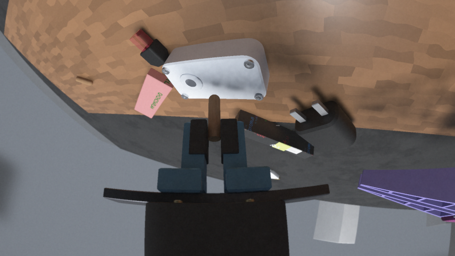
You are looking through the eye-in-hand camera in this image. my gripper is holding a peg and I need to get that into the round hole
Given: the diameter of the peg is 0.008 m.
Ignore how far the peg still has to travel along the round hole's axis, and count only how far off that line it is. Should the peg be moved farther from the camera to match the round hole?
Yes

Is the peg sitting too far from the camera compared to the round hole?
No

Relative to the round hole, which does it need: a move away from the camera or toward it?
away

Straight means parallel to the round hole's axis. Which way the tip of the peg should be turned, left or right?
It should be turned to the right.

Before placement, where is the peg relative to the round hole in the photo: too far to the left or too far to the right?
It's too far to the right.

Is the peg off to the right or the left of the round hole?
It's off to the right.

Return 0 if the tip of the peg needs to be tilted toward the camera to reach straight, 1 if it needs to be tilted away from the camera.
0

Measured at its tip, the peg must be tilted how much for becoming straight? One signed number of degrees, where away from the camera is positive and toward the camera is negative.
-8°

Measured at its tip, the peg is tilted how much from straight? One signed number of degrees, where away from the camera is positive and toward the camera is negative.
+8°
